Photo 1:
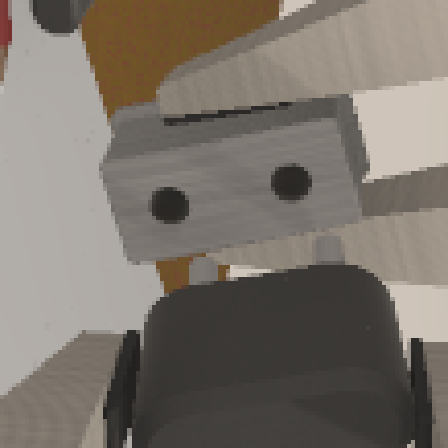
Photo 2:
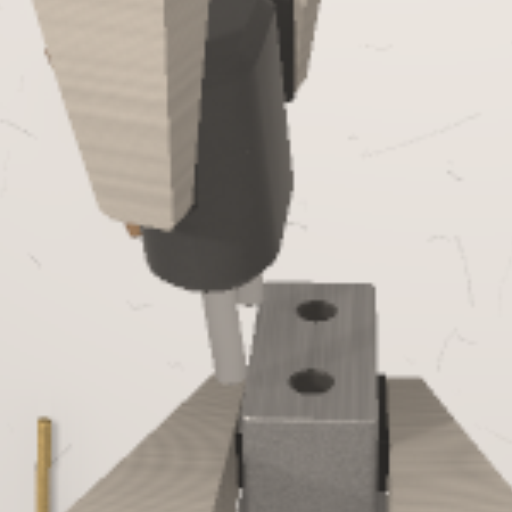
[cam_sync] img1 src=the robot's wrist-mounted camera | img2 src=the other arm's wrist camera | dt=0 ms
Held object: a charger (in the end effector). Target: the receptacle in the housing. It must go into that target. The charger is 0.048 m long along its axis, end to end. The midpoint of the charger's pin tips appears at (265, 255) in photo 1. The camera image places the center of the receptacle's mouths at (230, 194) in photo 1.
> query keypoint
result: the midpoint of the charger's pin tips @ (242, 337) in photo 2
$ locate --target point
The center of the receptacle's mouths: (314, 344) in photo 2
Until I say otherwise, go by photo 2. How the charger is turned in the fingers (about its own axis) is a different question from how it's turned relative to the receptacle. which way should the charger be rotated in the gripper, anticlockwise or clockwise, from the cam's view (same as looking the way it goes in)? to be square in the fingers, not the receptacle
clockwise

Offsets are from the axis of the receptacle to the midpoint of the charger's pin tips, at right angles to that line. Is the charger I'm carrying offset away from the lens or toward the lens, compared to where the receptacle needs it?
It's offset toward the lens.

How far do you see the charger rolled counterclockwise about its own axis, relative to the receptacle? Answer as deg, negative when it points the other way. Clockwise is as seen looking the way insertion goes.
-3

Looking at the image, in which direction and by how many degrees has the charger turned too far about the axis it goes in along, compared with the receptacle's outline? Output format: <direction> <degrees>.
clockwise 3

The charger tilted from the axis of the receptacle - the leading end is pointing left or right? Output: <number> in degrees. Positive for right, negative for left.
5

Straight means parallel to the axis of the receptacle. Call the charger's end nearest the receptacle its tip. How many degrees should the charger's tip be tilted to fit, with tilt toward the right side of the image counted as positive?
-5°
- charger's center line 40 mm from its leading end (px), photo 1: (272, 406)
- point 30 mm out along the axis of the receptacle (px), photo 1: (212, 280)
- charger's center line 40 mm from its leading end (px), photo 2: (205, 83)
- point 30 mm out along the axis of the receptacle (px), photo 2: (312, 161)
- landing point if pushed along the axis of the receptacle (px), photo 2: (242, 354)
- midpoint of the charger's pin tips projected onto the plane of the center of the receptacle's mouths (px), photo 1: (266, 247)

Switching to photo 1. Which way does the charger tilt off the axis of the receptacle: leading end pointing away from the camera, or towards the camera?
towards

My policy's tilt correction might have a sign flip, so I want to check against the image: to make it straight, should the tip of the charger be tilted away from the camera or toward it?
The tip should be tilted away from the camera.
